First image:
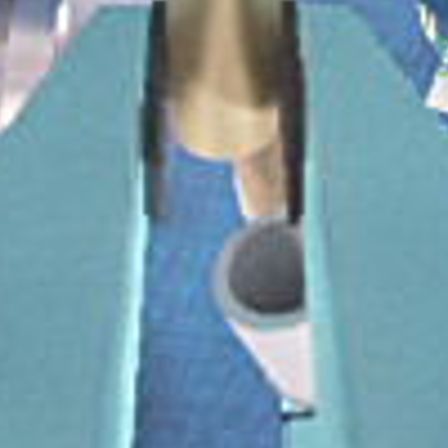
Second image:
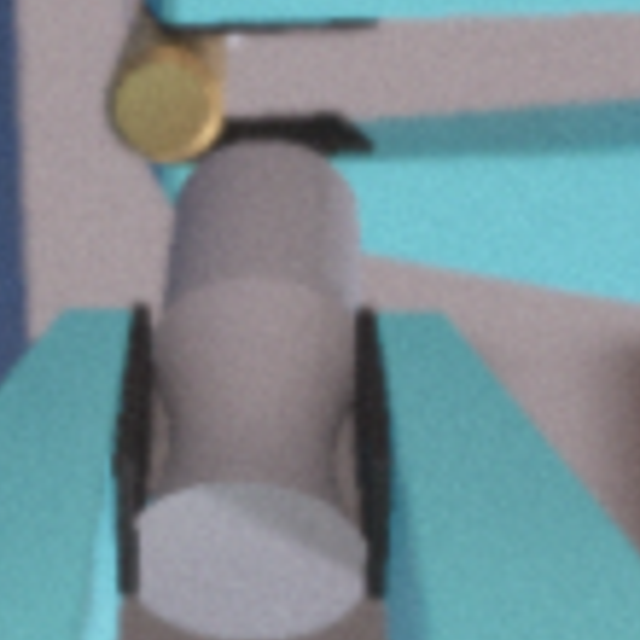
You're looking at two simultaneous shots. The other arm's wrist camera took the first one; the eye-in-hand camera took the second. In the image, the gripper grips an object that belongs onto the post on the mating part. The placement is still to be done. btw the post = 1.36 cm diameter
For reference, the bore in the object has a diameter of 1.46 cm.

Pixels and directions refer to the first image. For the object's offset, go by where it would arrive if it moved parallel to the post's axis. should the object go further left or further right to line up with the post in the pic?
further left
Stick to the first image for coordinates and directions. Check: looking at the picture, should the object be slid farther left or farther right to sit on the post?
Farther left
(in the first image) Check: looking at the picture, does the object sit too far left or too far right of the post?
Too far right
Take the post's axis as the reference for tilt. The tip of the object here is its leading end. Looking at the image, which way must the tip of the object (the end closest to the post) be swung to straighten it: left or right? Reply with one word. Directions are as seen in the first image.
right
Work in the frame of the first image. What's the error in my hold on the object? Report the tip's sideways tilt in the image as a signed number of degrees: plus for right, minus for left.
-19.7°
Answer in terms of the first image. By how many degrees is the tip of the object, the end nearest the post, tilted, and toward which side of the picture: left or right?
19.7° to the left
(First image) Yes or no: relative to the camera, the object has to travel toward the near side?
No
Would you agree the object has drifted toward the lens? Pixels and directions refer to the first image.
Yes
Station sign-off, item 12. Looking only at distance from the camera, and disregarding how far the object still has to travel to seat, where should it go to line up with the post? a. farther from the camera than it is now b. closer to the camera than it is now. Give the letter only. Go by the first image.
a
